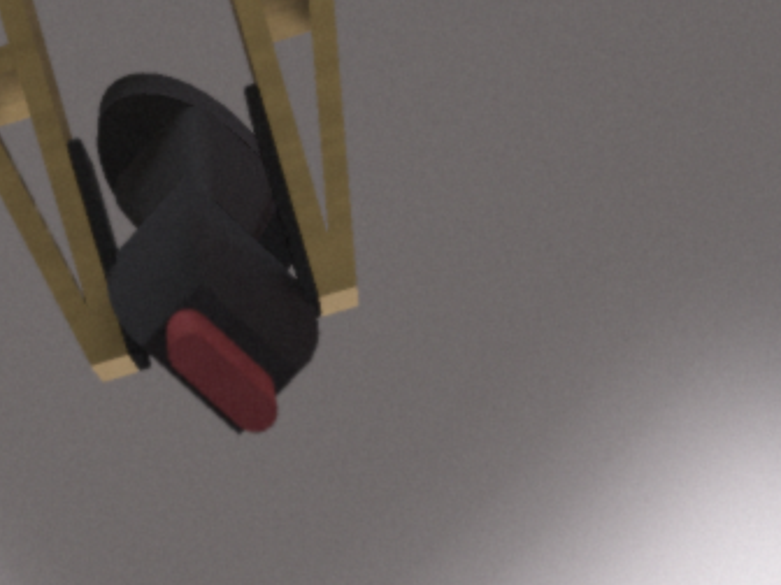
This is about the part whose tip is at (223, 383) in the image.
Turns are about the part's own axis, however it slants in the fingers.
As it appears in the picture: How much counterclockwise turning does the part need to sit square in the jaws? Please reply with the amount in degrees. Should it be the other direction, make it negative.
-31
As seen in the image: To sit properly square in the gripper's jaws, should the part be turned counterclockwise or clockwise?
Clockwise
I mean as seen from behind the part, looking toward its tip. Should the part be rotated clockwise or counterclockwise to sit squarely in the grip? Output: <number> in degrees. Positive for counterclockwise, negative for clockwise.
31
